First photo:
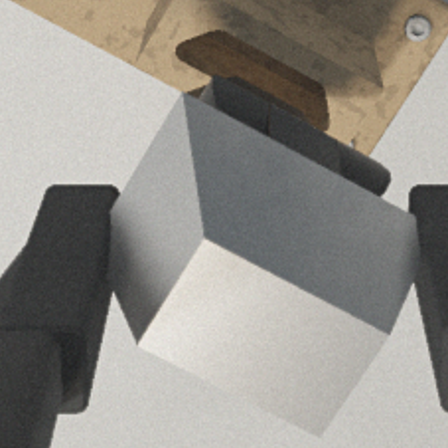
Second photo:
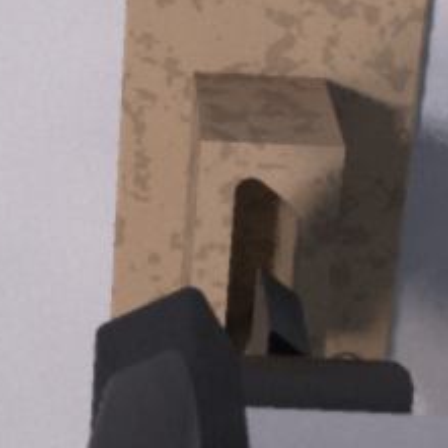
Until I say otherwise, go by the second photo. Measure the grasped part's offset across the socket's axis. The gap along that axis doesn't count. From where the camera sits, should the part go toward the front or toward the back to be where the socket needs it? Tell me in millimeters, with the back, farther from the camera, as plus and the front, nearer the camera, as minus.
-0.8 mm
